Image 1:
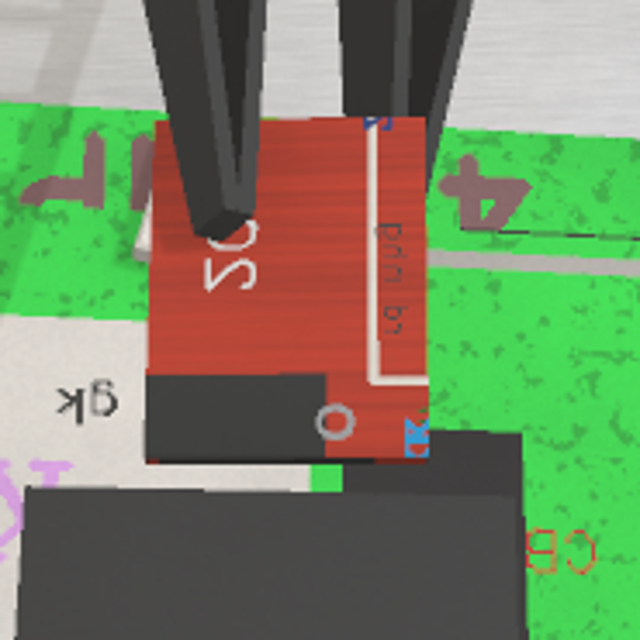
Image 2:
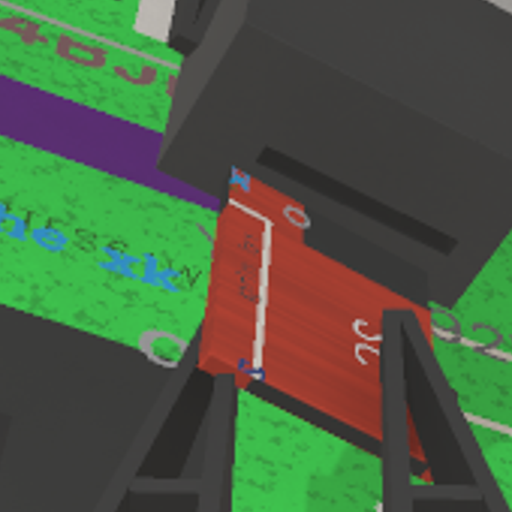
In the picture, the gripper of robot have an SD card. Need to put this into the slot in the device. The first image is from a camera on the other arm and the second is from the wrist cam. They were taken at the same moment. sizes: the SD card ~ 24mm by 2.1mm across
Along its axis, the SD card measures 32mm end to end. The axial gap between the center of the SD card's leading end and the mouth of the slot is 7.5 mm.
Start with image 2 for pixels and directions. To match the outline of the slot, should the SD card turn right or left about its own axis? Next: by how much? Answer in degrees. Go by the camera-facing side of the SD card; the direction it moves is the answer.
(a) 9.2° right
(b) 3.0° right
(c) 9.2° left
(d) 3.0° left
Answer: d
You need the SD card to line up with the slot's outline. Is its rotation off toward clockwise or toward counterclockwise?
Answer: It's off toward clockwise.
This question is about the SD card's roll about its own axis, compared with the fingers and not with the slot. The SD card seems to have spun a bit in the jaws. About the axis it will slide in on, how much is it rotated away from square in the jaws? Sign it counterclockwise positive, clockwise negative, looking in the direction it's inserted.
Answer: -30.6°
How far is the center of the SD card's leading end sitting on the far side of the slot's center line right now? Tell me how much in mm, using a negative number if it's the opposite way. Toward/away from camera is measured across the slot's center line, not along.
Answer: -2
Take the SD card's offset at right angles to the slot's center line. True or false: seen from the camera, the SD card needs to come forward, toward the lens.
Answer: False
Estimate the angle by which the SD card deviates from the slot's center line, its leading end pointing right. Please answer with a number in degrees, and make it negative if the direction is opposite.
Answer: -1.5
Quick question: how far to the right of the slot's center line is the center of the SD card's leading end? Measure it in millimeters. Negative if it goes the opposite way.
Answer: -3
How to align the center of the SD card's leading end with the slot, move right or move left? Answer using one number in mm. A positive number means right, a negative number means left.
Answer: 3
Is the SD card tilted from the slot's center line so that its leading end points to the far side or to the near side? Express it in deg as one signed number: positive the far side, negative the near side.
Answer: 2.1
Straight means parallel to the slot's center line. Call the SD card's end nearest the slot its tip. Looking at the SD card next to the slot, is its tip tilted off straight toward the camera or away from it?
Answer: Its tip is tilted off away from the camera.
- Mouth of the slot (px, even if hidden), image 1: (240, 543)
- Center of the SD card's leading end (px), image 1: (286, 461)
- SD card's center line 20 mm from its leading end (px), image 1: (288, 245)
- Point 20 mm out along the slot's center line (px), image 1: (246, 325)
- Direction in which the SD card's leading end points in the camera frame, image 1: [-0.01, 0.96, -0.27]
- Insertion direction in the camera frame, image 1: [-0.02, 0.95, -0.31]
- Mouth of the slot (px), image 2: (358, 202)
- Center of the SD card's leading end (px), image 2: (326, 226)
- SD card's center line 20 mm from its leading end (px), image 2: (324, 339)
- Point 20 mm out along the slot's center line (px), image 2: (354, 312)
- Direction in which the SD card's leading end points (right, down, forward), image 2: [-0.02, -0.49, 0.87]
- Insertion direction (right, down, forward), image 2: [0.01, -0.52, 0.86]
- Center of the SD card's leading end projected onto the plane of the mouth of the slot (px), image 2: (329, 188)
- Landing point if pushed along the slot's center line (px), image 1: (284, 545)
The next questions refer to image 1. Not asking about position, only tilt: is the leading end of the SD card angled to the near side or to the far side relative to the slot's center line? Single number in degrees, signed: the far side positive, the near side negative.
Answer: 2.5
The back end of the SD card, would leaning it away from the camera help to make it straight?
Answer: Yes
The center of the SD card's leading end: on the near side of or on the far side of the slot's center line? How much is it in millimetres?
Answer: 0 mm
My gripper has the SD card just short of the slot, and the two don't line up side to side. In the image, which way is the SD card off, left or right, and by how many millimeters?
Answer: Right, 4 mm
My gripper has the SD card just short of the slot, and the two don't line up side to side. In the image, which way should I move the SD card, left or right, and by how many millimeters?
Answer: Left, 4 mm
